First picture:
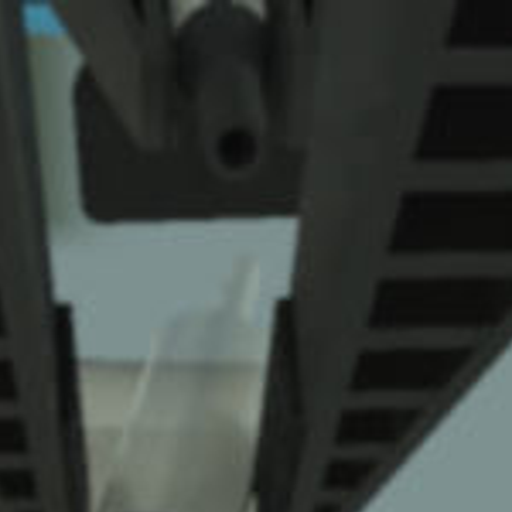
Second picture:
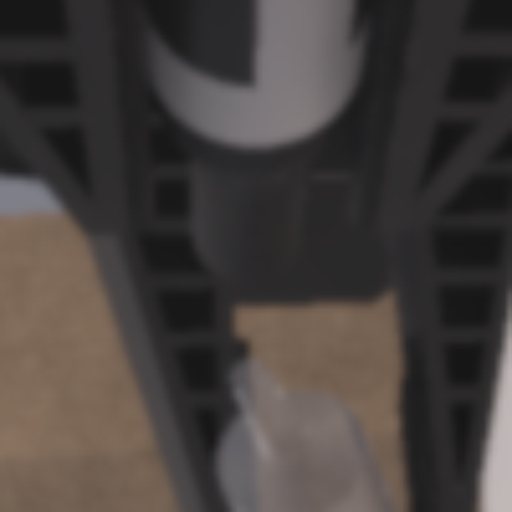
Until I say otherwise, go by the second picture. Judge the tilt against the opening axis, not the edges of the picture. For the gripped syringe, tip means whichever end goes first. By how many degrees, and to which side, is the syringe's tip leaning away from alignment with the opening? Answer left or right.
16 degrees, left

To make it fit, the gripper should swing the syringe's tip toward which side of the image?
Right

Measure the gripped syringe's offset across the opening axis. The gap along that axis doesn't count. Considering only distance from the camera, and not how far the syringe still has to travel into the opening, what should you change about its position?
Move it farther from the camera

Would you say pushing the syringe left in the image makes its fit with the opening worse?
No

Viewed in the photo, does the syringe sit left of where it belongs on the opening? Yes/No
No

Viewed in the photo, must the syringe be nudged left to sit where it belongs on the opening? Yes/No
Yes

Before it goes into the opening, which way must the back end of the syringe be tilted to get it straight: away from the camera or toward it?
The back end must be tilted 8° away from the camera.
